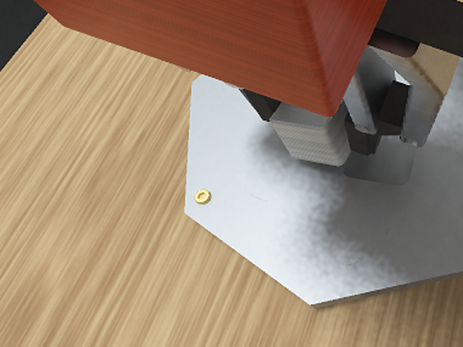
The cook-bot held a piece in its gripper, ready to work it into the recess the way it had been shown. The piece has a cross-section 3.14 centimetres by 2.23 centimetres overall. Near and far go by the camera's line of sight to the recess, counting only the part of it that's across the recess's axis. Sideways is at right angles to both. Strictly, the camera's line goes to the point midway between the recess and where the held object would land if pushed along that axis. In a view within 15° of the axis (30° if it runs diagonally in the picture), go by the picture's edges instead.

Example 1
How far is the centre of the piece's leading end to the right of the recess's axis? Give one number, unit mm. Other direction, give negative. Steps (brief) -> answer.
Bottom at (335, 131), recess at (384, 140)
Gap along the axis ≈ 5.4 mm
Pushed straight in, it lands at (338, 138)
Its miss has a component of 43.7 px to the left
Scale that way ≈ 2.58 px/mm
Offset = 43.7 / 2.58 = 16.9 mm
Final answer: -16.9
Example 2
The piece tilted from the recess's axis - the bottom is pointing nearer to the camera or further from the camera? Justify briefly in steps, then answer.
If it were straight, the piece would be seen about 32° from end-on
It's seen about 47° from end-on
Its back end leans 47 - 32 = 15° further from the camera, so its bottom points nearer to the camera
Final answer: nearer
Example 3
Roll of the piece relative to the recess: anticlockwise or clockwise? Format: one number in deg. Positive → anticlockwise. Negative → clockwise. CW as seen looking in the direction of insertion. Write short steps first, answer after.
Across its bottom, its midline runs from (317, 161) to (351, 104)
Matched to the recess, that would run from (321, 162) to (347, 103)
So it's rolled about 7° clockwise
Final answer: -7
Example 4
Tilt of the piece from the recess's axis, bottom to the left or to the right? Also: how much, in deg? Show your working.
Bottom at (335, 131)
10 mm back along its center line: (326, 113)
If it were straight, that would be at (329, 117)
The difference has a component of 2.0 px to the left
At about 2.8 px/mm, that's 2.0 / 2.8 = 0.7 mm
Its back end leans asin(0.7 / 10) = 4° that way, so its bottom points to the right
Final answer: 4° right
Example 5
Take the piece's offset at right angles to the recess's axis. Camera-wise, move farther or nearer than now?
Nearer
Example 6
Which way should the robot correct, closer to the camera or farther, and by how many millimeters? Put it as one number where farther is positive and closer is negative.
-7.2 mm
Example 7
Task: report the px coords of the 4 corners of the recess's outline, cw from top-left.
(364, 98), (426, 108), (407, 187), (339, 175)
